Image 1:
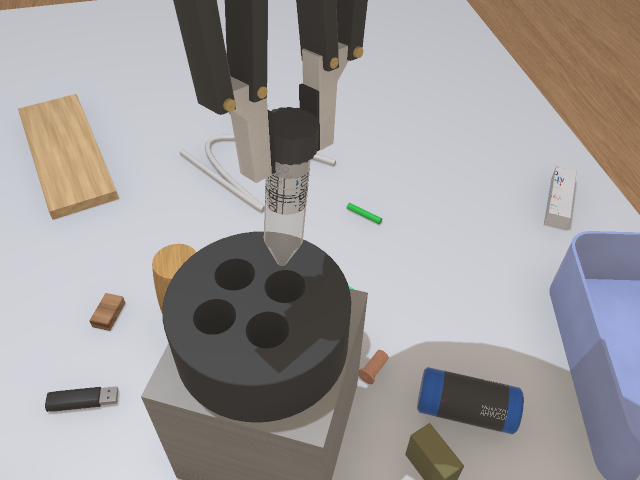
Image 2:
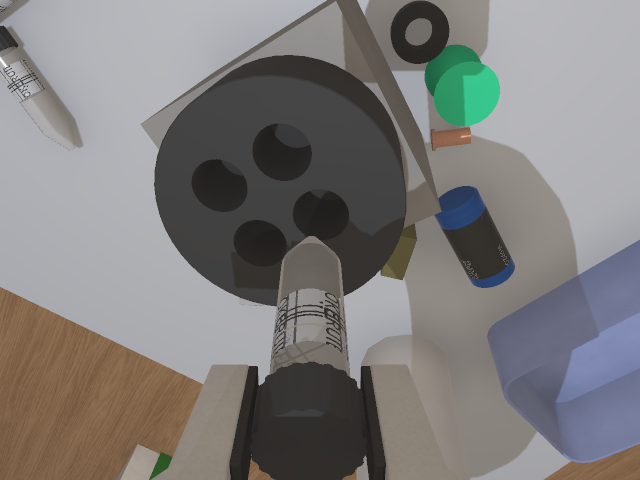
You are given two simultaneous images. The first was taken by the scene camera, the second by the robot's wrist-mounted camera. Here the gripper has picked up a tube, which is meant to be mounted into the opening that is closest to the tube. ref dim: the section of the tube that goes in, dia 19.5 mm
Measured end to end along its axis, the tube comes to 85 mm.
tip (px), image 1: (281, 262)
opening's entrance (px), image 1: (285, 286)
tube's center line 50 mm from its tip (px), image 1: (286, 187)
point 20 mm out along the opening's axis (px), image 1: (283, 262)
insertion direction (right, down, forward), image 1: [-0.01, 0.66, 0.75]
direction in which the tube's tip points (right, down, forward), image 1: [-0.09, 0.71, 0.70]
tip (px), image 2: (311, 241)
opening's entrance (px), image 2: (320, 215)
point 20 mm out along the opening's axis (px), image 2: (315, 240)
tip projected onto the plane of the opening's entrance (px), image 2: (317, 215)
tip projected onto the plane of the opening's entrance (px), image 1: (283, 287)
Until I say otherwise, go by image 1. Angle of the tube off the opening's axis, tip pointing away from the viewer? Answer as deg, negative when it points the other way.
-4
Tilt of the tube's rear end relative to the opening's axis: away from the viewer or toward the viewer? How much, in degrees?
away, 4°
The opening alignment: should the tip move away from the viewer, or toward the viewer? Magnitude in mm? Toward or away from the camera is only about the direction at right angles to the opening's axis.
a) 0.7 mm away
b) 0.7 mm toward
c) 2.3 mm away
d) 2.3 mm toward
a
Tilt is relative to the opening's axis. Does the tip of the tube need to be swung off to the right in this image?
Yes.
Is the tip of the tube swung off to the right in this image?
No.
